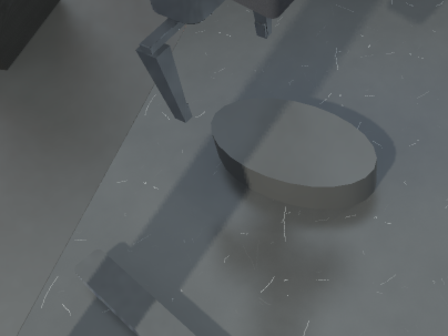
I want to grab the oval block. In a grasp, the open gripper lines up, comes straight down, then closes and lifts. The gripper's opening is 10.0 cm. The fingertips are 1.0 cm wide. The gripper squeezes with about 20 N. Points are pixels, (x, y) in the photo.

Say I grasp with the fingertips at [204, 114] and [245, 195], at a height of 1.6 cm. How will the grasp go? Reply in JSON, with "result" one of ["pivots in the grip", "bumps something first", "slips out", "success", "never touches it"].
{"result": "slips out"}
